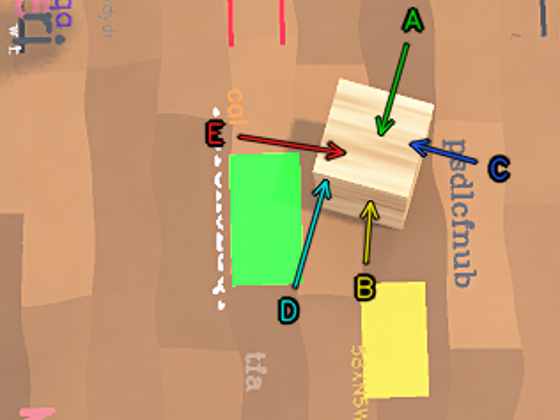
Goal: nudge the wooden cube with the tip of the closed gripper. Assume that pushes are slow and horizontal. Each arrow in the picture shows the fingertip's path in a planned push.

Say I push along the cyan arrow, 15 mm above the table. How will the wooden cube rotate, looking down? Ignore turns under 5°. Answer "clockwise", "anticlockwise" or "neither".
clockwise
